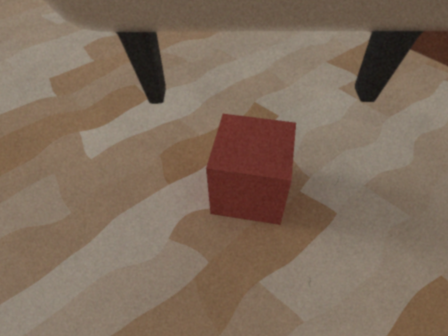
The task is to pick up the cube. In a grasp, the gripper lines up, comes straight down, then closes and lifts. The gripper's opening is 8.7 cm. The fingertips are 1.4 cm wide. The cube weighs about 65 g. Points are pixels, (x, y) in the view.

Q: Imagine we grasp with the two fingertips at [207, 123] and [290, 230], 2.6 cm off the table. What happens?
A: It's held firmly, and lifts cleanly.
